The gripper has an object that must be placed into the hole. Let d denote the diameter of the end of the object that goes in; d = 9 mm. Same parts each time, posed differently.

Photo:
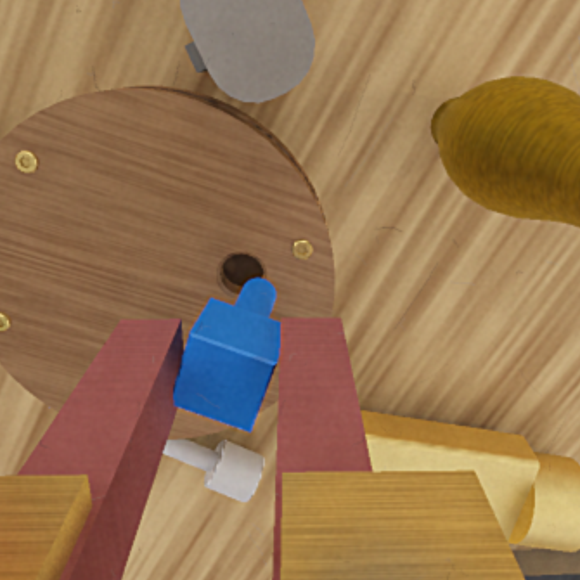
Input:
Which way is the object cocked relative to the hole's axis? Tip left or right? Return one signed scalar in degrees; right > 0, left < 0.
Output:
+7
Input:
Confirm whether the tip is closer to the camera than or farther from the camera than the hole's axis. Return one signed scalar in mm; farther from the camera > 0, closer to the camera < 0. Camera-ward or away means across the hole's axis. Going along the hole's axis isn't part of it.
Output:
+3
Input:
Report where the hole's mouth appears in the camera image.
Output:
(241,276)

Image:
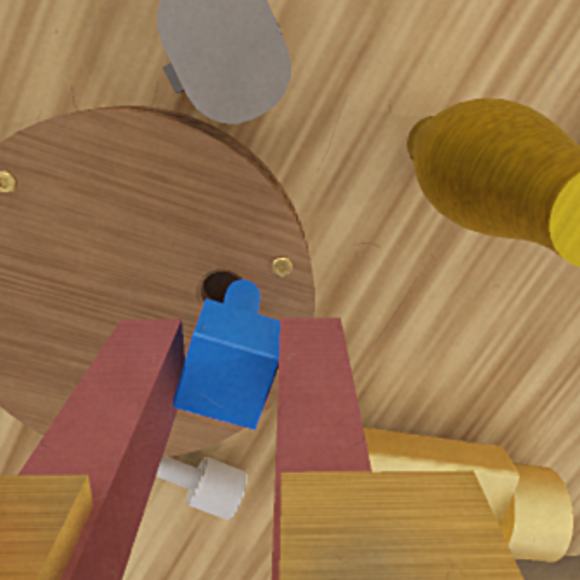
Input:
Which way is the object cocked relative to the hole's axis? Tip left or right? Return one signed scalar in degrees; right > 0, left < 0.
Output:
+1
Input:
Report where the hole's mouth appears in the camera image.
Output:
(222,293)

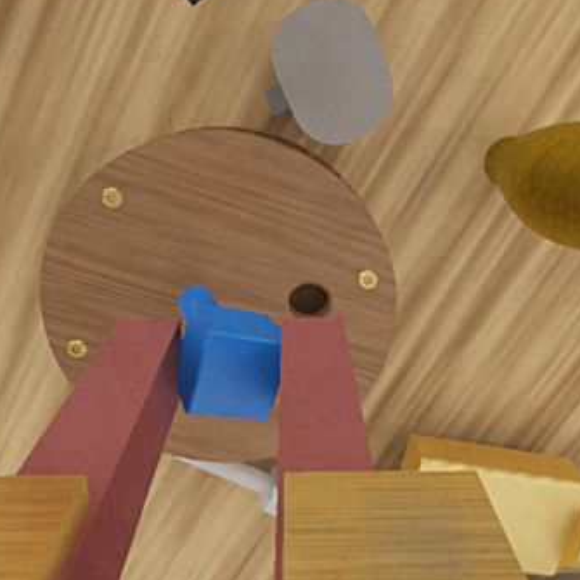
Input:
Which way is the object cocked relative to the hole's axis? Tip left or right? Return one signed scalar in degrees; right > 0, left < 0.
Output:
-20
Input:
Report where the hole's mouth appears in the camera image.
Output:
(309,304)

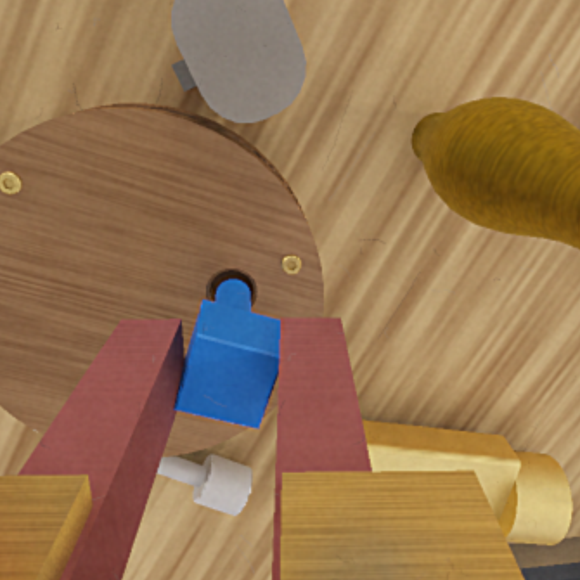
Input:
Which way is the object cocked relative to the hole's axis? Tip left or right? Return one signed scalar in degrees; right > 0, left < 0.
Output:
0
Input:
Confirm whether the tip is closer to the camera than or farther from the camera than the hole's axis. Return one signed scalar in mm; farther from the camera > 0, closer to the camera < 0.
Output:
0
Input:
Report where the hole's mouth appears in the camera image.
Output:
(231,292)

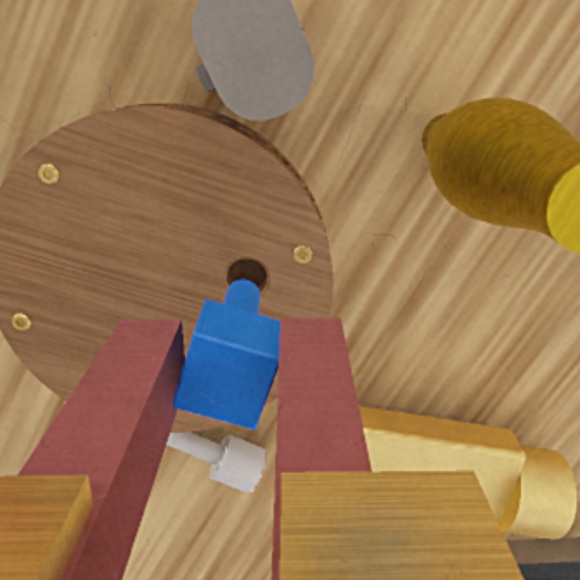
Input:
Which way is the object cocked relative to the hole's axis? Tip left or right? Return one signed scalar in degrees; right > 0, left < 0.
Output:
0
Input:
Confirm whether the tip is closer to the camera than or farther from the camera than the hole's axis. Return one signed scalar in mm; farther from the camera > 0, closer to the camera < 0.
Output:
0
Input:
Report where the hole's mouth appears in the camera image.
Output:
(246,278)

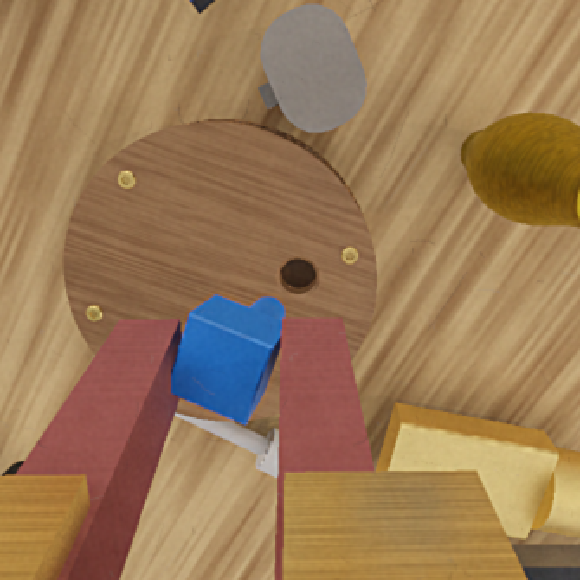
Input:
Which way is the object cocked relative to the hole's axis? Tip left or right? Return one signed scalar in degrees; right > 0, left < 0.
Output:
+9
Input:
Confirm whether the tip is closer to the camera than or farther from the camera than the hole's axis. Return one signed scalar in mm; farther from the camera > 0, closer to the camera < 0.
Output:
+2
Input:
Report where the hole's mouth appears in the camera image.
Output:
(297,277)

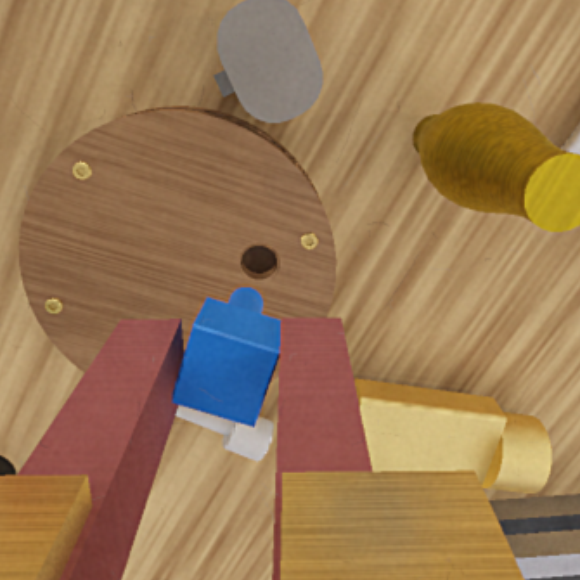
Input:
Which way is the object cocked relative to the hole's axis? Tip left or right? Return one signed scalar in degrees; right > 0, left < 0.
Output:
+4
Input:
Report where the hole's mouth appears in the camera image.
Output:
(259,263)

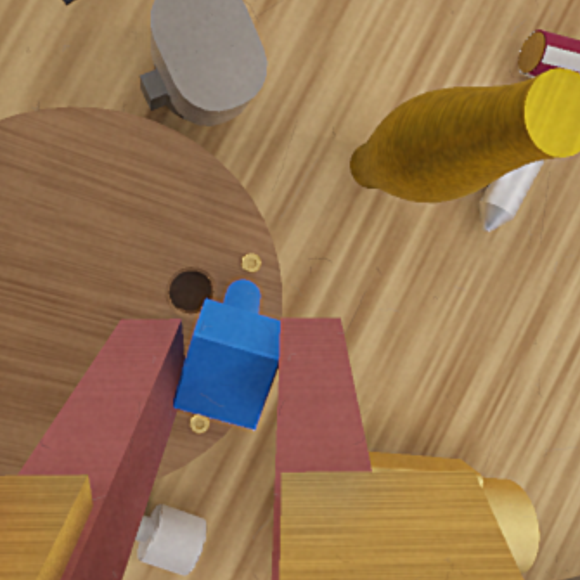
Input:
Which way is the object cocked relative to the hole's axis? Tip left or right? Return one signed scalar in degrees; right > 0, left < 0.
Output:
+14
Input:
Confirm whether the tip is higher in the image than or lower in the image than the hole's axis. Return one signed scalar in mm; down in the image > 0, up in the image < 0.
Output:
0
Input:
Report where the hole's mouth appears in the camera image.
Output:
(191,292)
